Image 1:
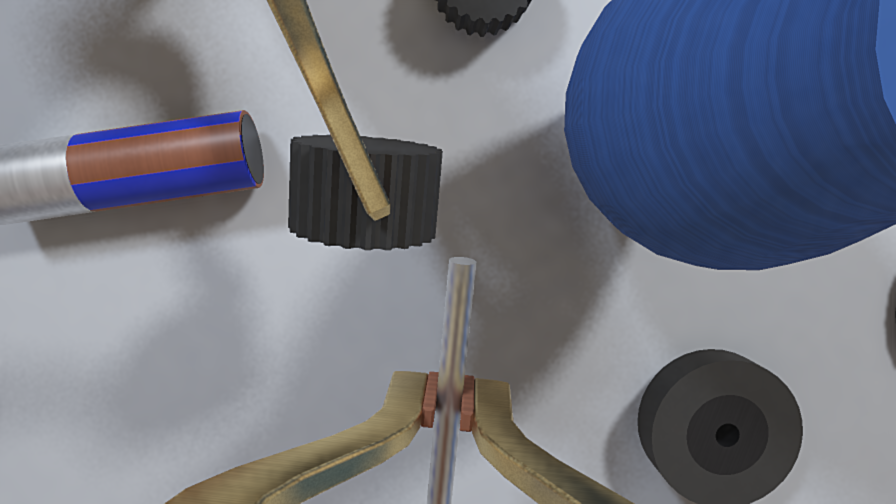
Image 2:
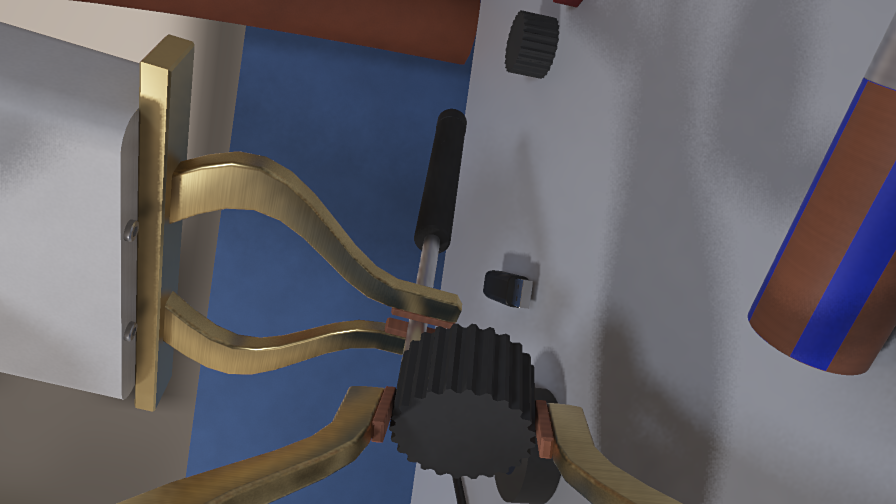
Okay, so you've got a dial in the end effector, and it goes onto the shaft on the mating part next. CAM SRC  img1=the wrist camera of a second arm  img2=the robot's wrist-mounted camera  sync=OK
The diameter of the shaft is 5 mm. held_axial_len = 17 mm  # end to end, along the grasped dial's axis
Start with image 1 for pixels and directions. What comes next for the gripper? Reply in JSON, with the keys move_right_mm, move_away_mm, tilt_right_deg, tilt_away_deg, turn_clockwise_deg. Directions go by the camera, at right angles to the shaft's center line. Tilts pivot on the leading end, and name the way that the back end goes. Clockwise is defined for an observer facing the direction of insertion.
{"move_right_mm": 19.3, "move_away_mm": -10.7, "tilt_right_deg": 0, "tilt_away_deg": 0, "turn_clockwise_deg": 0}
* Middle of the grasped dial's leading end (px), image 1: (362, 230)
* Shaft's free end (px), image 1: (462, 260)
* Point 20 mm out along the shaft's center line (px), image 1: (473, 151)
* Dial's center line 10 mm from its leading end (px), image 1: (365, 180)
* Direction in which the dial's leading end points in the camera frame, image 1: [-0.09, 0.96, 0.26]
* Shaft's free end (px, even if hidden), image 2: (403, 409)
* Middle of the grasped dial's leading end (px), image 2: (467, 370)
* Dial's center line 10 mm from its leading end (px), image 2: (464, 408)
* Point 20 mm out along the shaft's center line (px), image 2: (390, 486)
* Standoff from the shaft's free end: 1.5 mm
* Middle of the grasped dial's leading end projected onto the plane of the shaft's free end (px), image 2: (467, 365)
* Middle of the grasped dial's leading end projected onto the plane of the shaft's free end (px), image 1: (362, 238)
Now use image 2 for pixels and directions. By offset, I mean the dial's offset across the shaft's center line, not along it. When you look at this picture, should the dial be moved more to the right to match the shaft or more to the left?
left
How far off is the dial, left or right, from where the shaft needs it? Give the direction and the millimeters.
13.0 mm right
